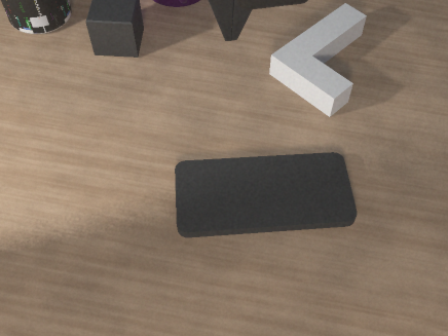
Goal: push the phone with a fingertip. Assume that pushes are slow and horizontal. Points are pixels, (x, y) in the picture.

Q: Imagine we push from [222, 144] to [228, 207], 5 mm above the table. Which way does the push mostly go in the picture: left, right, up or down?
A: down

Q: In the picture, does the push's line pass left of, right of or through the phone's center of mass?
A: Left of it

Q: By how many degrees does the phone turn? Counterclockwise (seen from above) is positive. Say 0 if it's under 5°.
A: 30
